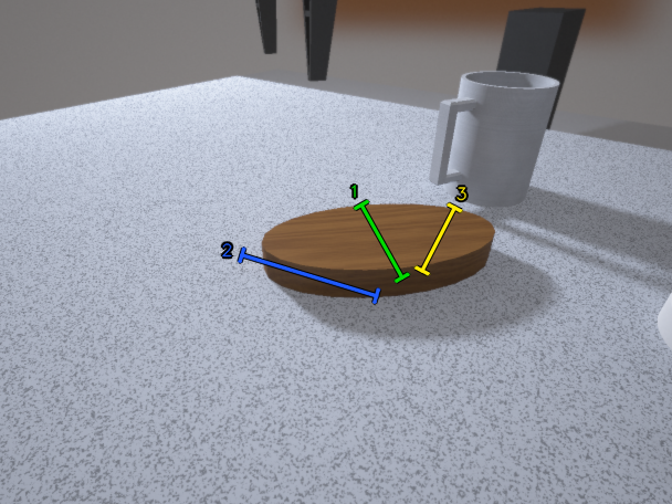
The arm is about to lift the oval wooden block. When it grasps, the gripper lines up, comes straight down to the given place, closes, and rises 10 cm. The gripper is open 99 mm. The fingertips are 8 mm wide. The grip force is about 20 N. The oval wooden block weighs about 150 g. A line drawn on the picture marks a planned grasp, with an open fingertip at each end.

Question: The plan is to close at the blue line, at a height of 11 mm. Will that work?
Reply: No
